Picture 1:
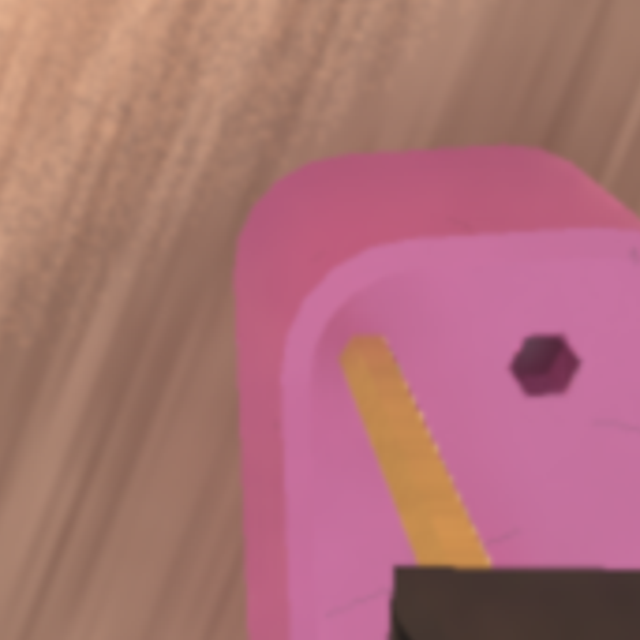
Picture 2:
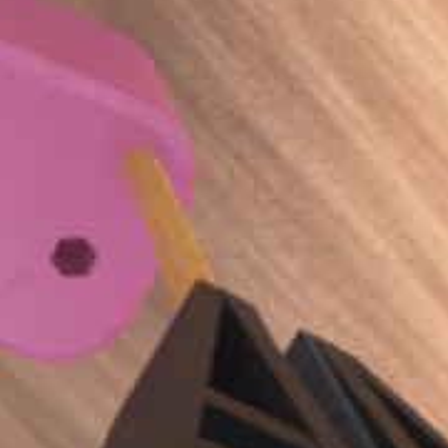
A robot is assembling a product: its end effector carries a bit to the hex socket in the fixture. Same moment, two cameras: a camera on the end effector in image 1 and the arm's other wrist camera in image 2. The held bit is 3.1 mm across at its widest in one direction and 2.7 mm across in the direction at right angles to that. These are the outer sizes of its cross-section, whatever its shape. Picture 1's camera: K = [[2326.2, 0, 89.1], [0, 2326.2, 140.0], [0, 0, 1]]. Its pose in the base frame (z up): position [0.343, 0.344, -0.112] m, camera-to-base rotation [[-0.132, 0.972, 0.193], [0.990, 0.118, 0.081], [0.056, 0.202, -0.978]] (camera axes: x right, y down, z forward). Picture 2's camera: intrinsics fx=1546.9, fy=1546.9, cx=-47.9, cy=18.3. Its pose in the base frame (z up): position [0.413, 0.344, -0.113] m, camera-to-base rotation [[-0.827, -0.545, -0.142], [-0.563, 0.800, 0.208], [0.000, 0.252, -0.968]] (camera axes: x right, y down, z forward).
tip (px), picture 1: (366, 357)
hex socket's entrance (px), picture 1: (545, 366)
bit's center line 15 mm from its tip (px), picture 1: (406, 452)
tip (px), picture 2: (138, 161)
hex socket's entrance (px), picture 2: (74, 258)
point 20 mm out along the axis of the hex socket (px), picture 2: (95, 373)
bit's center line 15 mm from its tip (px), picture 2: (166, 225)
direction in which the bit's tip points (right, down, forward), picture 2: [-0.01, -0.21, 0.98]
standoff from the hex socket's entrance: 0.2 mm
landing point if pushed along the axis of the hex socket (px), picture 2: (138, 161)
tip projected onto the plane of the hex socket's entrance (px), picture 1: (365, 356)
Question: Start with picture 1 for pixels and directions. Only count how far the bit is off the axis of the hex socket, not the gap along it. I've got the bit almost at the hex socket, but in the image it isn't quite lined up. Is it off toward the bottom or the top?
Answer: top
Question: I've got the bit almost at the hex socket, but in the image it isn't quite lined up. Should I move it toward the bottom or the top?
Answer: bottom
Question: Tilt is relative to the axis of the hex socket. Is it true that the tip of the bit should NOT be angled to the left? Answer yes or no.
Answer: no
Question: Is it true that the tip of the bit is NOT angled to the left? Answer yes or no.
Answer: yes
